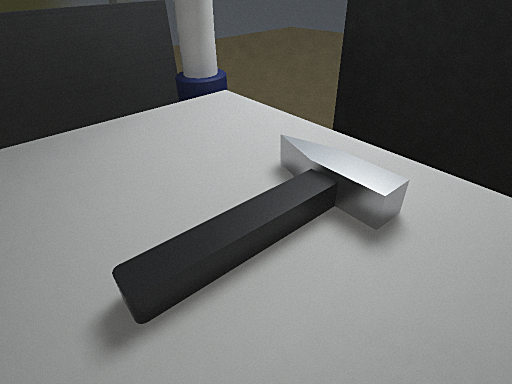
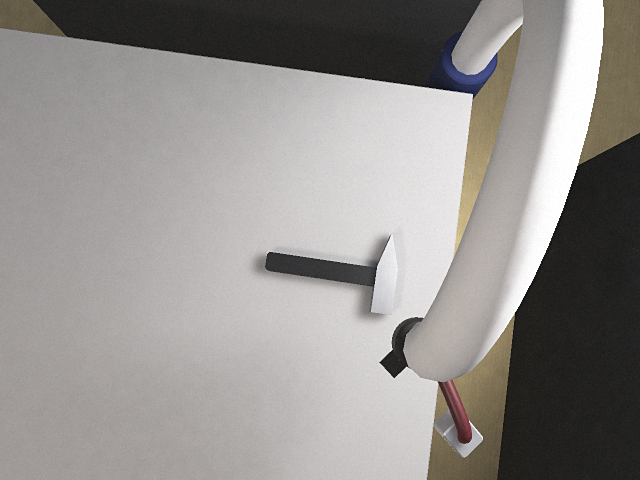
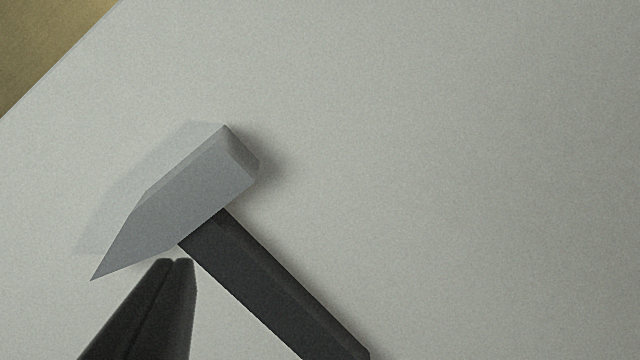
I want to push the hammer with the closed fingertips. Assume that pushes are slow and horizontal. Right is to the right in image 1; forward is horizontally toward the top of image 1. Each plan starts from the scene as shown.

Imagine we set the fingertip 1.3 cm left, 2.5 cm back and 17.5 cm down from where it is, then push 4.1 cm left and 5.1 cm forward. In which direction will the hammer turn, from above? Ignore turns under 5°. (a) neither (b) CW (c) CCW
a

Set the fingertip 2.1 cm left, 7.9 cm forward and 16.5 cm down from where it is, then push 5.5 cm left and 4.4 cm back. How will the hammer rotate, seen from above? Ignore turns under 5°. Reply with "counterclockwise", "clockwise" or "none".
none

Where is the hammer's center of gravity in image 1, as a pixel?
(332, 182)

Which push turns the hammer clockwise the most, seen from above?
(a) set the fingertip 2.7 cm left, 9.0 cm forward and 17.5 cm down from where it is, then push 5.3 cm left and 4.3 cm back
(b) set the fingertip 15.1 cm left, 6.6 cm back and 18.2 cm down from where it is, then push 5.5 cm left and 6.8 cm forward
(b)

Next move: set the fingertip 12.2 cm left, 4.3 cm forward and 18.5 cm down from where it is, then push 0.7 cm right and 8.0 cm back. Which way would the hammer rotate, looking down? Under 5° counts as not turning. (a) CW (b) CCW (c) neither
b

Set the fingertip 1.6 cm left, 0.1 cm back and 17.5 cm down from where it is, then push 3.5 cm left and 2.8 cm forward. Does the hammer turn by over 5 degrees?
No.

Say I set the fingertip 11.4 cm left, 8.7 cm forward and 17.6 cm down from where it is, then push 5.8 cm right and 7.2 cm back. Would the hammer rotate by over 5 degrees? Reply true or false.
true

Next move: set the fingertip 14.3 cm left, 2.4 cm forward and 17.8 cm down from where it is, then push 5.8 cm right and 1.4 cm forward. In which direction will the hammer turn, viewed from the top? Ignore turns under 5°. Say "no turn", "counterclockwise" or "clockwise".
counterclockwise

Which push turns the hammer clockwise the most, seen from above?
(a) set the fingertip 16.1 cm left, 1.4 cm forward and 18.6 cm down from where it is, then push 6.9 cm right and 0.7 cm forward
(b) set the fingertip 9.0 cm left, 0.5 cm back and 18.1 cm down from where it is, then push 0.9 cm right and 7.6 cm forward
(b)

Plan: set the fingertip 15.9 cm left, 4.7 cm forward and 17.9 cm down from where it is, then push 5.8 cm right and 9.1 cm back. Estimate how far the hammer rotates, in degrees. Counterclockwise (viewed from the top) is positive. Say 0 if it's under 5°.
41
